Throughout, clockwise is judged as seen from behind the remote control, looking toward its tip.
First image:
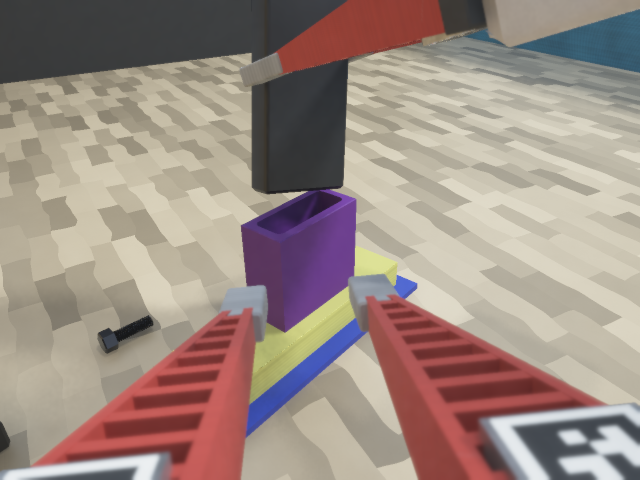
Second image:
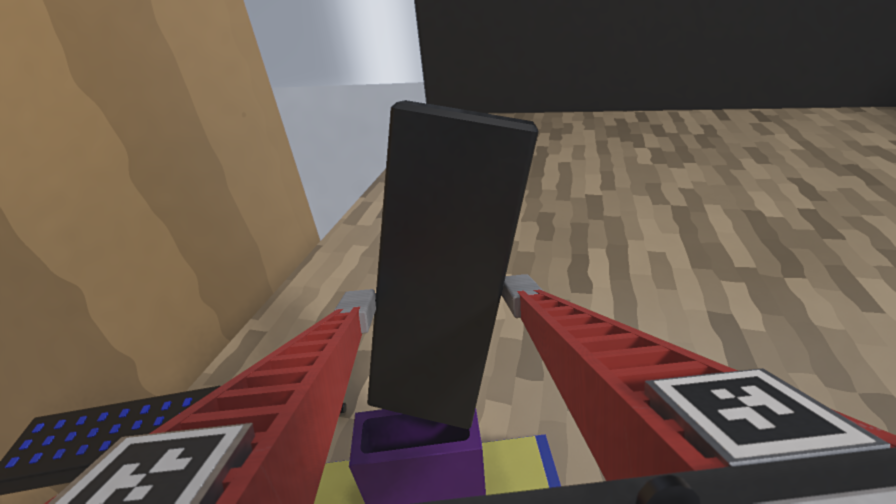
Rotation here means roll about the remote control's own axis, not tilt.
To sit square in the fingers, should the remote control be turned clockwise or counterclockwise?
Counterclockwise
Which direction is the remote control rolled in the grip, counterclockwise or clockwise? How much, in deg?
Clockwise, 13.6°
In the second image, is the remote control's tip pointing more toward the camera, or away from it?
Away
